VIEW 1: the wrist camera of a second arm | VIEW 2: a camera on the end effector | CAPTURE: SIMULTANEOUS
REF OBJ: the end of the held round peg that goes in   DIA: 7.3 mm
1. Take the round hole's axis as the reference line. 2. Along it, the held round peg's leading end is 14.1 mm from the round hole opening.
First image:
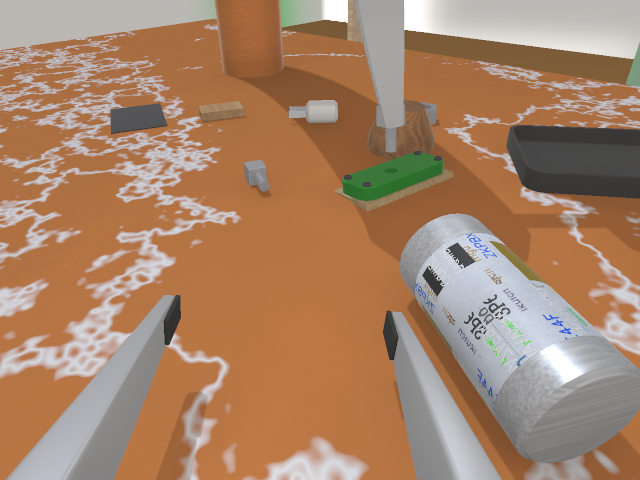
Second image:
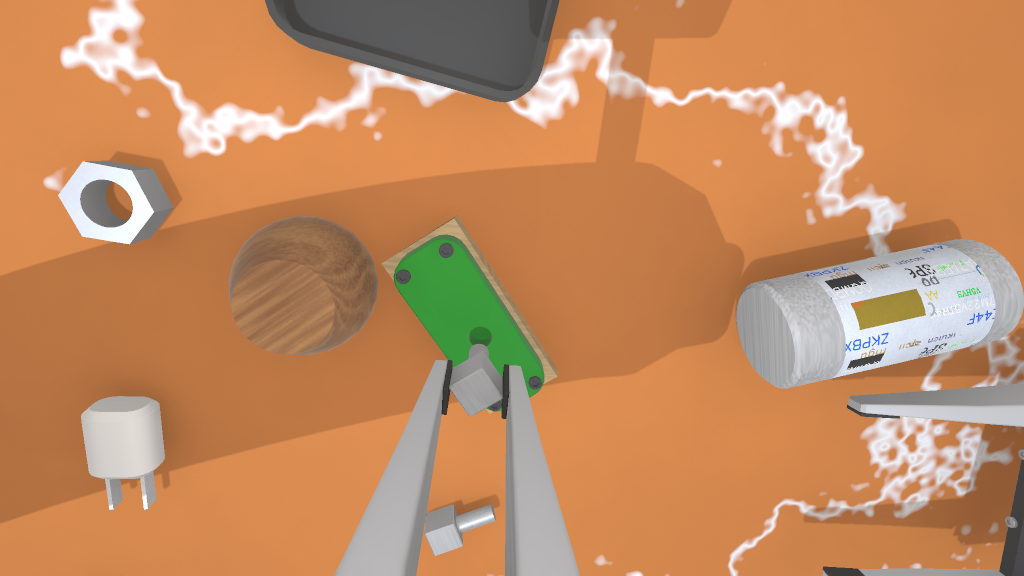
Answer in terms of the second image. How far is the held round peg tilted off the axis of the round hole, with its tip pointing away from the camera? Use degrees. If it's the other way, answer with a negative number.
0.6
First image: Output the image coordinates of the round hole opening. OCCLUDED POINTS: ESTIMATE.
[391, 170]
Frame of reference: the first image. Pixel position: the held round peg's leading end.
[390, 150]
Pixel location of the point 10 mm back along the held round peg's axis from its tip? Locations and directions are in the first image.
[390, 136]
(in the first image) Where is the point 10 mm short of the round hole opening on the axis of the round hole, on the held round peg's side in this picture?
[390, 156]
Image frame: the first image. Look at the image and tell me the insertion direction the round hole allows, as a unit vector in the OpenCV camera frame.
[0.09, 0.88, 0.46]
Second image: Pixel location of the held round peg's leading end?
[479, 352]
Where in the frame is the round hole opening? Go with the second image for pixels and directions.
[480, 337]
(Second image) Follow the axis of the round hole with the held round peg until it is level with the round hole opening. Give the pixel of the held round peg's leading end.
[480, 337]
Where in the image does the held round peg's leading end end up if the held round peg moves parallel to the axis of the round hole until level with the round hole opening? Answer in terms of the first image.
[391, 170]
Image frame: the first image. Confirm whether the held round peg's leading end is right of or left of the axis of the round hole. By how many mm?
0.0 mm
